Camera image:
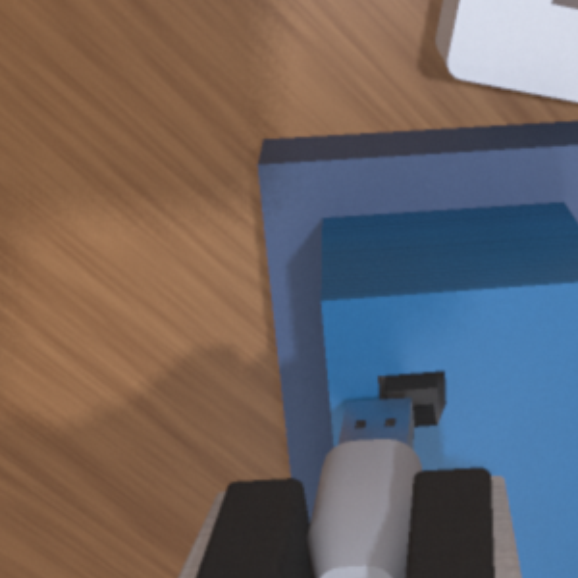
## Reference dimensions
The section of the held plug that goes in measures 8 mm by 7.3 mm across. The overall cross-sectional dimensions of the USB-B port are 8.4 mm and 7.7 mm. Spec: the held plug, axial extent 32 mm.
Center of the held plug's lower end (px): [382, 424]
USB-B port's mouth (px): [413, 400]
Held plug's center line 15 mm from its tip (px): [372, 495]
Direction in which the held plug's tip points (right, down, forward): [0.01, -0.42, 0.91]
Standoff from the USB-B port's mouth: 0.15 cm
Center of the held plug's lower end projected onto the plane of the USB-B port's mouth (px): [381, 418]
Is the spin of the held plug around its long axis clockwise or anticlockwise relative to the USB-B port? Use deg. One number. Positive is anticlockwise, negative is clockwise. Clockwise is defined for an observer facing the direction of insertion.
3
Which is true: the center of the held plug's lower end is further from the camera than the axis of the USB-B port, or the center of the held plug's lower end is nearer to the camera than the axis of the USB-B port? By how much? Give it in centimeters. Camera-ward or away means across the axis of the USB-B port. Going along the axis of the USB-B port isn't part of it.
Further, 0.19 cm
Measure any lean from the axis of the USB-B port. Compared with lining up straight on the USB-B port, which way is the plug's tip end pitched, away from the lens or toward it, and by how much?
Toward the lens, 2°
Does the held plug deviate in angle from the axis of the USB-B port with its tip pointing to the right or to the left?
Right
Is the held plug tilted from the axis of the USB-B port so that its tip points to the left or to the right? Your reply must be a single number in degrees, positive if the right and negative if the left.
7
